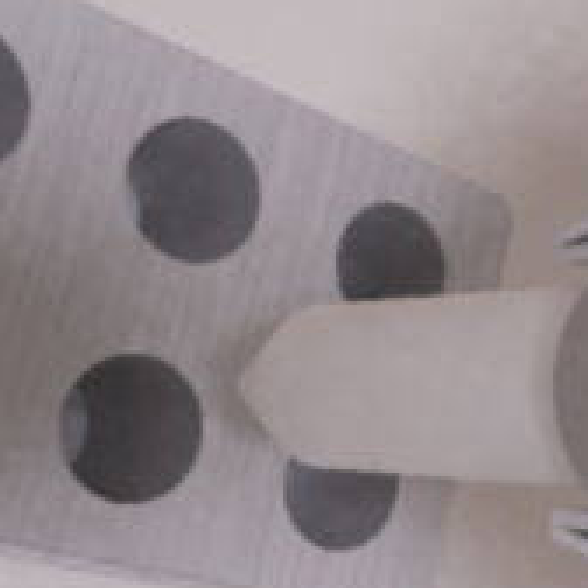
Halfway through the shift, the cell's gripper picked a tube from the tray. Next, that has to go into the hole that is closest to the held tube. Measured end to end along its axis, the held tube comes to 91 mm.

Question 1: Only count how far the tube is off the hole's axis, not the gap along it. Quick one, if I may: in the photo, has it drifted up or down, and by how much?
Up, 6 mm
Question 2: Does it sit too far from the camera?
Yes.
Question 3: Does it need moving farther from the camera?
No.
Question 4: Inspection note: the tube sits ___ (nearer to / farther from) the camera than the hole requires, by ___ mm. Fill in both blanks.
Farther from, 9 mm
